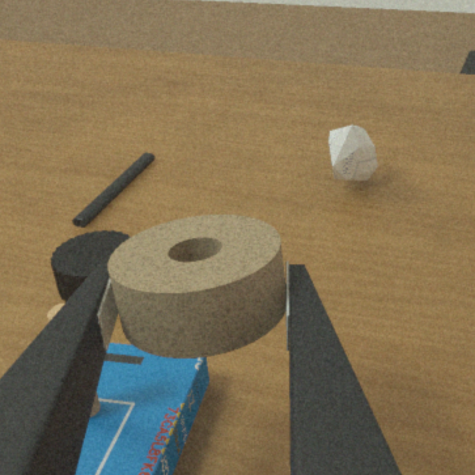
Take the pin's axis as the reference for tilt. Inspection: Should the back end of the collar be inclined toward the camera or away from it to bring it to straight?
The back end should be inclined 7° toward the camera.

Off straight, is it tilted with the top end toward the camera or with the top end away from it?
Top away

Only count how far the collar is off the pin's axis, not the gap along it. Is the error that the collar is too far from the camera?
No

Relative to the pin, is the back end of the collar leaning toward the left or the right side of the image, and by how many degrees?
Toward the left side, 2 degrees

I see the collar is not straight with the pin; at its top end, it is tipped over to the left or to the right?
It is tipped to the left.

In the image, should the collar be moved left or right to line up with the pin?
Left

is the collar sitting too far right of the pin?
yes
